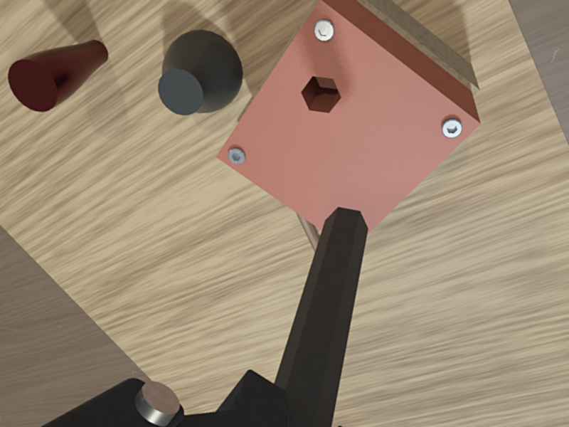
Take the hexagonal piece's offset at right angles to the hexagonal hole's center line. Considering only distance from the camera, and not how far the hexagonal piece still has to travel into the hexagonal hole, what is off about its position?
It is too far from the camera
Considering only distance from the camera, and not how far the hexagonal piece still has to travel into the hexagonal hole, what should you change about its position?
Move it closer to the camera
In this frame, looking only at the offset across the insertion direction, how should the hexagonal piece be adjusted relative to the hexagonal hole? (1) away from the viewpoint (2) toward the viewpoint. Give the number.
2
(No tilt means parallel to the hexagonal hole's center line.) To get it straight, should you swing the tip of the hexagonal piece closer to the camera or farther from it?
farther
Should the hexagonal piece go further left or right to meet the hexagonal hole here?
left
